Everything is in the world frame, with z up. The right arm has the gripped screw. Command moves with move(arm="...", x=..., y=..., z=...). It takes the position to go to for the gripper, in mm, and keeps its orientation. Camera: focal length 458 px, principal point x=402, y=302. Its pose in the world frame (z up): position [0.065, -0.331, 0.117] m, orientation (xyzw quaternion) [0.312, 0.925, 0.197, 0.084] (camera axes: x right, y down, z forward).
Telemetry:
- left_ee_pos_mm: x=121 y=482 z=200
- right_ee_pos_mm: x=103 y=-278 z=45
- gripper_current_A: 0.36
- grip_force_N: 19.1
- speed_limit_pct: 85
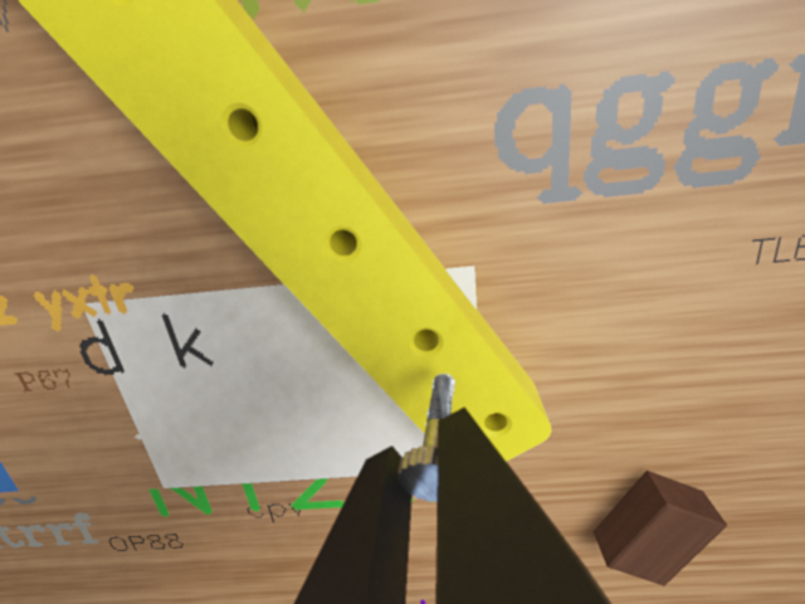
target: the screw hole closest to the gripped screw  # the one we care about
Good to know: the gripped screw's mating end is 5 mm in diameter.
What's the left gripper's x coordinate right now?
121 mm
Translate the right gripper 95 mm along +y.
move(arm="right", x=103, y=-183, z=45)
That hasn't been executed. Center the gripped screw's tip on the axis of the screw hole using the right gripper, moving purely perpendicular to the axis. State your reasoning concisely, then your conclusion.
Now at x=103 y=-278 z=45
Move by x=0 y=-7 z=0
x: 103 + 0 = 103
y: -278 - 7 = -285
z: 45 + 0 = 45
Answer: move(arm="right", x=103, y=-285, z=45)
